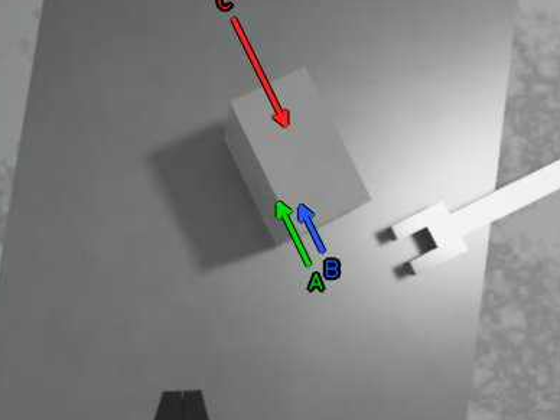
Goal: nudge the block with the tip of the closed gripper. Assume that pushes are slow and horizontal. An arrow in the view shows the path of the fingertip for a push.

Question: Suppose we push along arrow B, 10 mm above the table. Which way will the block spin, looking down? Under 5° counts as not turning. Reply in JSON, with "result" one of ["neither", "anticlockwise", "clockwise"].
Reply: {"result": "neither"}
